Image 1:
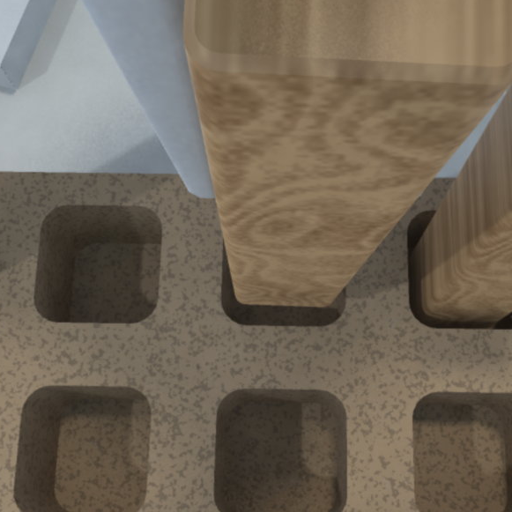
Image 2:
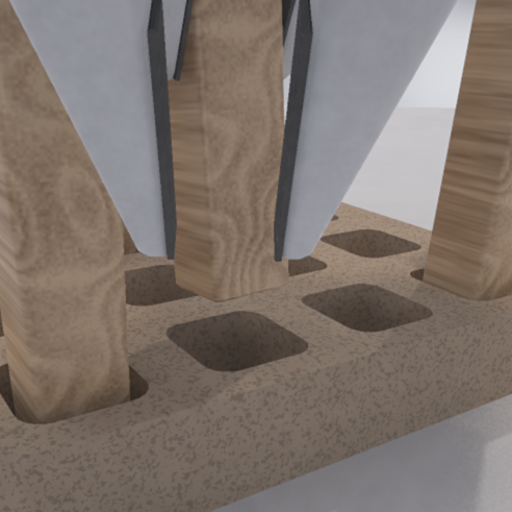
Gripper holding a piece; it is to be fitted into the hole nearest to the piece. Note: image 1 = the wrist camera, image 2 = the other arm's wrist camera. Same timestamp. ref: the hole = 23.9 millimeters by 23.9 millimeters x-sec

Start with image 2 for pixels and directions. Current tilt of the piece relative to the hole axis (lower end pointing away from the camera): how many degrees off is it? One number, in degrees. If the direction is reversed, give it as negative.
-4.4
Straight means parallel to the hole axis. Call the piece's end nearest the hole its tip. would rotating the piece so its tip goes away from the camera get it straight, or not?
yes
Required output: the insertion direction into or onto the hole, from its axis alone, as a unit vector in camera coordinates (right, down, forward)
[-0.01, 0.88, 0.48]
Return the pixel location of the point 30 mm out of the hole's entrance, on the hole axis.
[242, 188]
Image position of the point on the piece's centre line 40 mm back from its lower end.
[217, 61]
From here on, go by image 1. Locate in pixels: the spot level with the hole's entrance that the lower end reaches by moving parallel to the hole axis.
[285, 275]
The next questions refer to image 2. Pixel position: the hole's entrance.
[235, 338]
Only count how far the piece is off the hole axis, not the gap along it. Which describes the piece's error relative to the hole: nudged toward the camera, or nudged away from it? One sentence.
It's nudged away from the camera.
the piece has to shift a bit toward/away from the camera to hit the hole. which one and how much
toward, 1.5 mm
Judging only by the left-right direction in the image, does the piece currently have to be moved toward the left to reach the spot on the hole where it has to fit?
No
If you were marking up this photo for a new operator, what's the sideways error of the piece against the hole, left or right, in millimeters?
Left, 1.3 mm
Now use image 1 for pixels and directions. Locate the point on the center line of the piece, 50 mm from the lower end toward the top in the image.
[307, 156]
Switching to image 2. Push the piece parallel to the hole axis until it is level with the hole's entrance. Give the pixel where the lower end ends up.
[229, 335]
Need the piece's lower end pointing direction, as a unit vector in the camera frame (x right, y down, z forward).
[0.08, 0.91, 0.41]
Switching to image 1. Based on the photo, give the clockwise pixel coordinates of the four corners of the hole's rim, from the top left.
[224, 207], [345, 208], [346, 327], [219, 325]
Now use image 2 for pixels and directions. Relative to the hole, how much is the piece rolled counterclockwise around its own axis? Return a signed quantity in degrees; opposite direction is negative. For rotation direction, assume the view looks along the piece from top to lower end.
-0.9
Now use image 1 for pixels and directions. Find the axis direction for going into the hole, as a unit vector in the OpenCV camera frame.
[0.00, 0.23, 0.97]
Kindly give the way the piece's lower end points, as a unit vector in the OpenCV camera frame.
[-0.03, 0.11, 0.99]
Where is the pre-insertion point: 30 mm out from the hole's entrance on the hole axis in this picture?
[284, 203]
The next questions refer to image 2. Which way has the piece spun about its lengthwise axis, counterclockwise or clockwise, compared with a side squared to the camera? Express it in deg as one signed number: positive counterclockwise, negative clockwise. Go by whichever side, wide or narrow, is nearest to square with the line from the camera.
31.3
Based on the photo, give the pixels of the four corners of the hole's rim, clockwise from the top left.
[156, 328], [250, 307], [319, 348], [217, 376]
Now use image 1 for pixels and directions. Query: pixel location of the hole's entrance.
[283, 265]
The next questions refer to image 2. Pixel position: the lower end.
[231, 285]
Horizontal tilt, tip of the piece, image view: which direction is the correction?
Left
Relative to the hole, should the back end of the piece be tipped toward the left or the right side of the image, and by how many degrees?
Toward the right side, 5.7 degrees
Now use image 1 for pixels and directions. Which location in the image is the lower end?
[285, 257]
